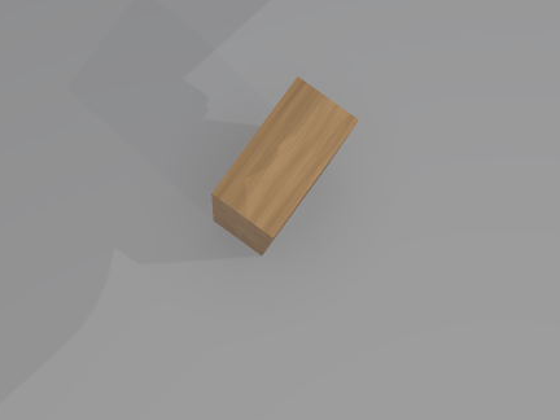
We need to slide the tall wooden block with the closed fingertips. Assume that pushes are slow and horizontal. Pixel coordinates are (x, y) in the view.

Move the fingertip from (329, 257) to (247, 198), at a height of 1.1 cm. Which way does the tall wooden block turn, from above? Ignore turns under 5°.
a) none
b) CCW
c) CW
c
